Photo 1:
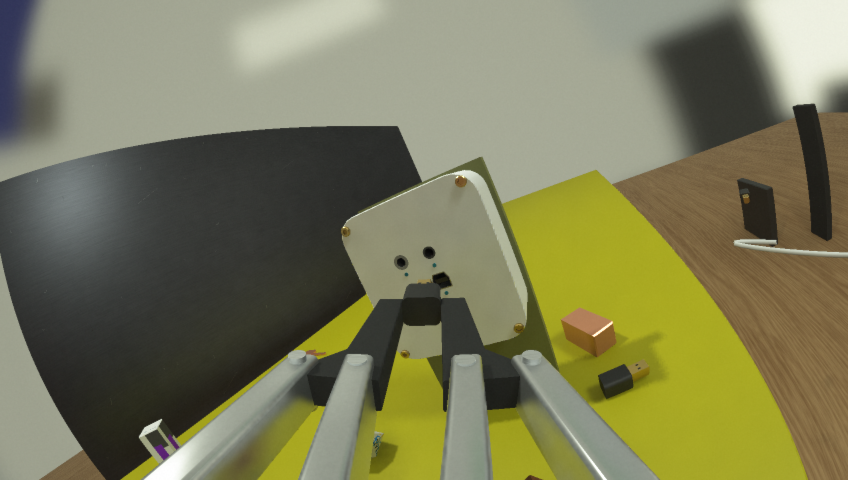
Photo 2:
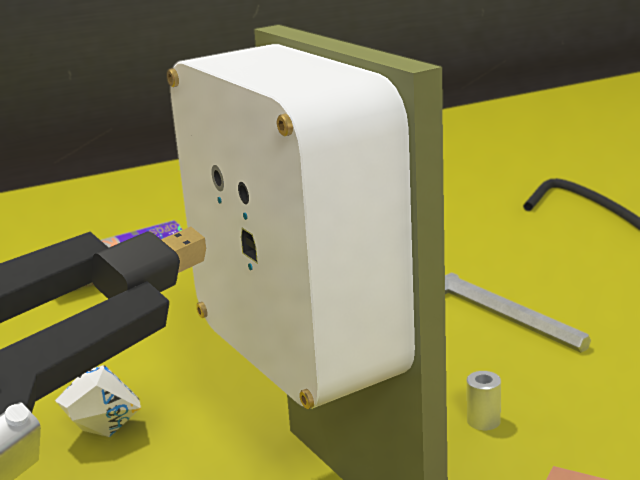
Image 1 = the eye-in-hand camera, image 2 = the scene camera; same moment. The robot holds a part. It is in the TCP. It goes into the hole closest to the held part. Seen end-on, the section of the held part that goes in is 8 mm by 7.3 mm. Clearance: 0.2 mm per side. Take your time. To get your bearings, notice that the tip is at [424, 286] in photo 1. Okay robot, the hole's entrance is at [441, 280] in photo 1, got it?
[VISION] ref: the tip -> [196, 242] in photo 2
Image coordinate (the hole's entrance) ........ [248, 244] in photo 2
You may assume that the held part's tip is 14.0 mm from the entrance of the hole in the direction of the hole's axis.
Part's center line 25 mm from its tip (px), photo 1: [422, 307]
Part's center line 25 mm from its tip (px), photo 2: [122, 275]
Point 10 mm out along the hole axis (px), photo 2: [215, 254]
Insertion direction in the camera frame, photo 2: [0.85, -0.25, 0.46]
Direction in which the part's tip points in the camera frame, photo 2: [0.66, -0.34, 0.67]
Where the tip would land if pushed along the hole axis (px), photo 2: [242, 229]
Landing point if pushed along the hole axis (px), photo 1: [433, 275]
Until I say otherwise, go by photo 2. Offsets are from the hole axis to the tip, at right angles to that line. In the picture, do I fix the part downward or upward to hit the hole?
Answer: Fix it downward in the picture.
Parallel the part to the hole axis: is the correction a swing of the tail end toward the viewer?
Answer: No
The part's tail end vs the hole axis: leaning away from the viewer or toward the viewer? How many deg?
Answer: Toward, 15 degrees
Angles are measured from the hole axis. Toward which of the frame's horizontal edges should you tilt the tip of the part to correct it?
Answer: Toward the bottom edge
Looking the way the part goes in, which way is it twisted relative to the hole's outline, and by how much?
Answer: Clockwise, 22°
